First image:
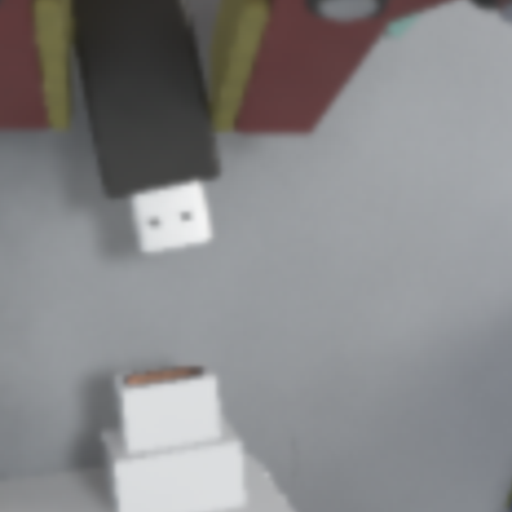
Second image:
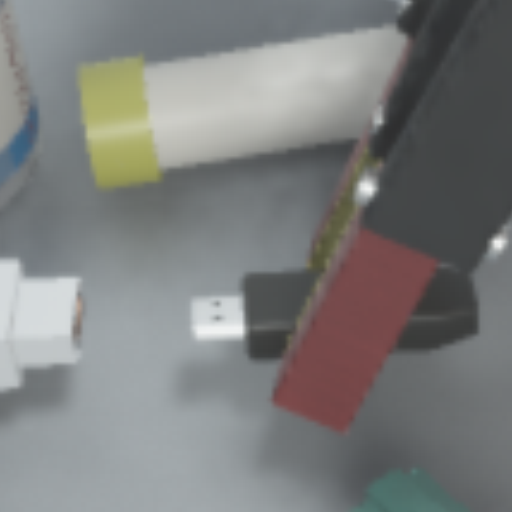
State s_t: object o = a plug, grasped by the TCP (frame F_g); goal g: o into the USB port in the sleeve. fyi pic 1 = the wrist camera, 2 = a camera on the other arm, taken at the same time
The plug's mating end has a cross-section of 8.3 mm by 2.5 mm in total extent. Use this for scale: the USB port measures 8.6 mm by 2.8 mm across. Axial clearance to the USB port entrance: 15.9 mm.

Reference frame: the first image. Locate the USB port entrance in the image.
(164, 375)

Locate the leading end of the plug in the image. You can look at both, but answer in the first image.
(175, 245)

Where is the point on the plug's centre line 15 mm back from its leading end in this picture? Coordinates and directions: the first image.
(149, 117)

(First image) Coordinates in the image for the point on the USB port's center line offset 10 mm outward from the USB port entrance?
(157, 296)

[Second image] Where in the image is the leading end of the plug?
(192, 320)

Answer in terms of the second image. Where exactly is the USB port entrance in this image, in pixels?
(77, 319)

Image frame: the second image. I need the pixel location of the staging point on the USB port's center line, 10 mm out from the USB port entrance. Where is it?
(150, 315)

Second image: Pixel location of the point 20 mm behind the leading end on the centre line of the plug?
(342, 311)

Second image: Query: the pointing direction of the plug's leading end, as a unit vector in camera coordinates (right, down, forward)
[-1.00, 0.06, -0.02]

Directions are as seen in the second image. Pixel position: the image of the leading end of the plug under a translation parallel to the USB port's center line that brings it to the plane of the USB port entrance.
(74, 328)

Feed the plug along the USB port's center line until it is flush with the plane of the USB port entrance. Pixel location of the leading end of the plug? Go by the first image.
(186, 375)

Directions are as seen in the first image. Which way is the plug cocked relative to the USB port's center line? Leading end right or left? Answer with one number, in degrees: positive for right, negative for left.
6

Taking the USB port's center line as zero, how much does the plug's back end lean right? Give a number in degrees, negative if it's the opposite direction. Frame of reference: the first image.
-6

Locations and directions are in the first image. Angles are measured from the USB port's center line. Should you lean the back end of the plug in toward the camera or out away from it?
toward

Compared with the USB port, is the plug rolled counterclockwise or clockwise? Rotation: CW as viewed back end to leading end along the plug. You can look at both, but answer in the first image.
clockwise
